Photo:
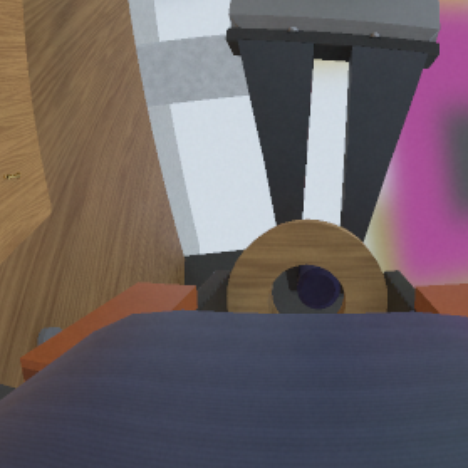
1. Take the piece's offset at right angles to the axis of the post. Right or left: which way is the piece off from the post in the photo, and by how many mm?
Left, 3.8 mm

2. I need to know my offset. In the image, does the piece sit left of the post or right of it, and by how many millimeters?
Left of it, 3.8 mm

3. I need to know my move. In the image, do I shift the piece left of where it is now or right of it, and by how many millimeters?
Right of it, 3.8 mm
